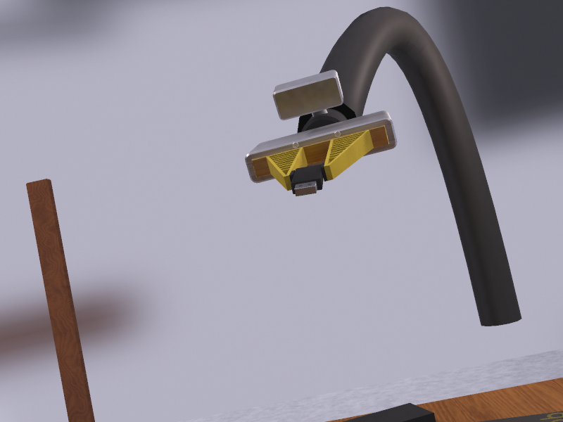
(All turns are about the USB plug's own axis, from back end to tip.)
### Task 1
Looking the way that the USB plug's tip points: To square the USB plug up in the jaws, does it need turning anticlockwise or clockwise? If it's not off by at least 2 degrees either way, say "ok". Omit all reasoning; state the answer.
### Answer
Clockwise

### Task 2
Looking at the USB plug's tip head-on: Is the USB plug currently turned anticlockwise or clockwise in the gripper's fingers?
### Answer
Clockwise
